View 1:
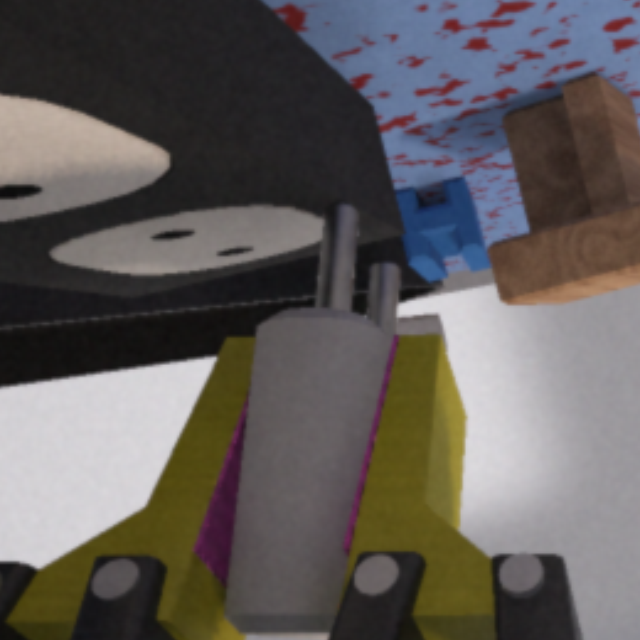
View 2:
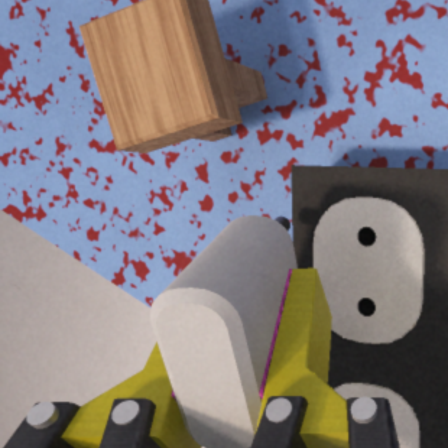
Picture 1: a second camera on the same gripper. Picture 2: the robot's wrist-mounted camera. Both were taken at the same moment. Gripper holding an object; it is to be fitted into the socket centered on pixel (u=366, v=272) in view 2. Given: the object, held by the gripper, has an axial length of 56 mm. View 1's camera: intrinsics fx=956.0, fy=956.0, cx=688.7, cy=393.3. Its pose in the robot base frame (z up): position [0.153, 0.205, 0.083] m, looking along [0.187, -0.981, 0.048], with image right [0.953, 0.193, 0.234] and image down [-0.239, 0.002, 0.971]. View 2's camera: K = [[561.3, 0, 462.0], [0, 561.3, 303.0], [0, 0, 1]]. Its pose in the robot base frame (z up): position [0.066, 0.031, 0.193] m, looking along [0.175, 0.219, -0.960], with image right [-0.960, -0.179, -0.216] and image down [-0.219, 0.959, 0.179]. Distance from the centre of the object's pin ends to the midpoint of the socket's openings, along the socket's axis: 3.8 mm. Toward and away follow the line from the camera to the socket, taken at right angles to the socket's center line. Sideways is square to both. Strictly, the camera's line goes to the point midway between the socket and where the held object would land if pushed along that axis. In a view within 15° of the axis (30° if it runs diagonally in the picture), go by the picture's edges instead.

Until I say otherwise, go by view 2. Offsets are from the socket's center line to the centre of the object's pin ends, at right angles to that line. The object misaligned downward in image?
No

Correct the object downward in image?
Yes

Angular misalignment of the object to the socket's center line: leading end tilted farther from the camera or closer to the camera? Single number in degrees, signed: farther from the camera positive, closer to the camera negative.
8

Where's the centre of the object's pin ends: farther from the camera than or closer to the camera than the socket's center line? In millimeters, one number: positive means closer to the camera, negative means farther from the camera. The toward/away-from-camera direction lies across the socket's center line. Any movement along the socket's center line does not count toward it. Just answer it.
-18.9

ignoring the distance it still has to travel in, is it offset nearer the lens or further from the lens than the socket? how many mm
further from the lens, 18.9 mm

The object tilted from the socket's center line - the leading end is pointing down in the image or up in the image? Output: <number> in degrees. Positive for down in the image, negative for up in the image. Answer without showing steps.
-21

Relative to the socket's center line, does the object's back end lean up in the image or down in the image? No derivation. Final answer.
down

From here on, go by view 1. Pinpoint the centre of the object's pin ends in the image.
(365, 239)

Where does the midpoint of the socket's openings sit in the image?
(206, 243)

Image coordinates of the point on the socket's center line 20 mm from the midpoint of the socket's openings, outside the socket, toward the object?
(243, 382)

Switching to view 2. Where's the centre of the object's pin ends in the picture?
(288, 256)

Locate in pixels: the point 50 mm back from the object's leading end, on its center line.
(219, 366)

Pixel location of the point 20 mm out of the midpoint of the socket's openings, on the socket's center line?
(334, 283)

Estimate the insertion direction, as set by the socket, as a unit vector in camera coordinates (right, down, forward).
[0.22, -0.18, 0.96]

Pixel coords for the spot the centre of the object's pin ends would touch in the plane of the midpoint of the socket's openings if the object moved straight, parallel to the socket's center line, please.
(295, 255)

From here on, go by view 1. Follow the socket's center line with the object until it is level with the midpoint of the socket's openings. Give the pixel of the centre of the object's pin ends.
(359, 213)
